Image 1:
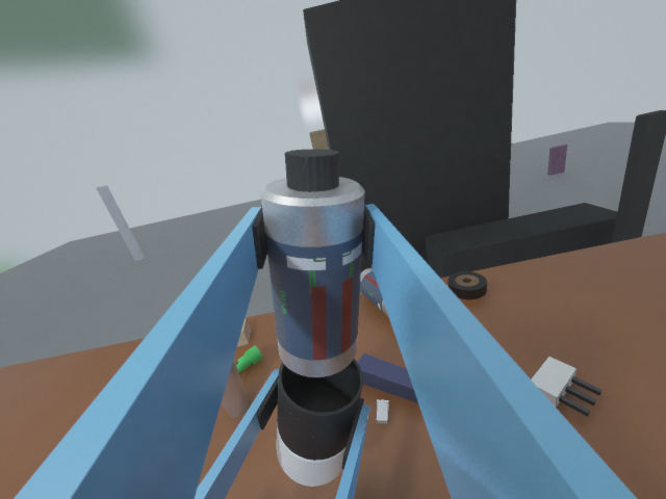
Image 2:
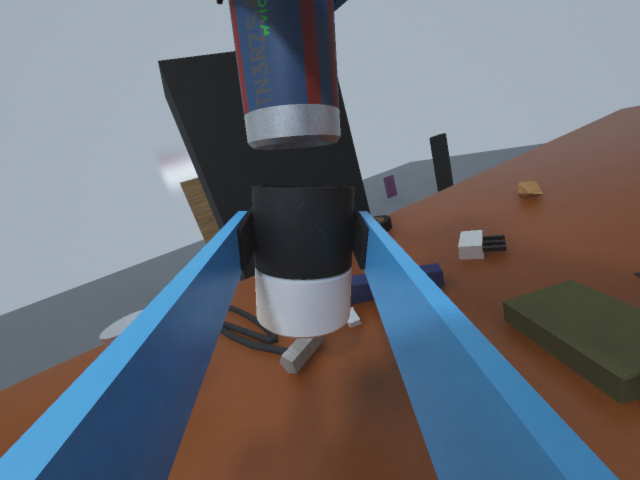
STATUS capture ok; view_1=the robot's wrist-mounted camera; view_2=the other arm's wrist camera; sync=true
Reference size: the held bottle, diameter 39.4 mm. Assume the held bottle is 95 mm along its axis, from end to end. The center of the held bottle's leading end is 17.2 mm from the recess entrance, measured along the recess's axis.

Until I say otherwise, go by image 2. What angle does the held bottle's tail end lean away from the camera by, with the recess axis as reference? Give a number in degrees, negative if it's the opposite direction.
-3
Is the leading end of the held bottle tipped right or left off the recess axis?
right
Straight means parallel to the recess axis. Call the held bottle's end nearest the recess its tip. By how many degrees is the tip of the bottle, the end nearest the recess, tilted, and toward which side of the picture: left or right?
5° to the right
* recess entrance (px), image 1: (321, 374)
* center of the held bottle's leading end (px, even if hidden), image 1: (318, 346)
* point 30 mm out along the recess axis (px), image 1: (326, 330)
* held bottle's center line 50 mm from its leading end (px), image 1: (315, 260)
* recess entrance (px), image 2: (303, 186)
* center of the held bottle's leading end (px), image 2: (295, 145)
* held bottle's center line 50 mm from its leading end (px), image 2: (282, 10)
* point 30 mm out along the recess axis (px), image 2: (303, 113)
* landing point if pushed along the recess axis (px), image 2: (295, 186)
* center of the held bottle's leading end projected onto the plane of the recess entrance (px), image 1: (315, 370)
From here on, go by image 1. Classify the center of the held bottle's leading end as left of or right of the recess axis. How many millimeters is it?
left, 3 mm
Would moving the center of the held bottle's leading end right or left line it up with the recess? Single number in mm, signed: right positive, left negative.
3
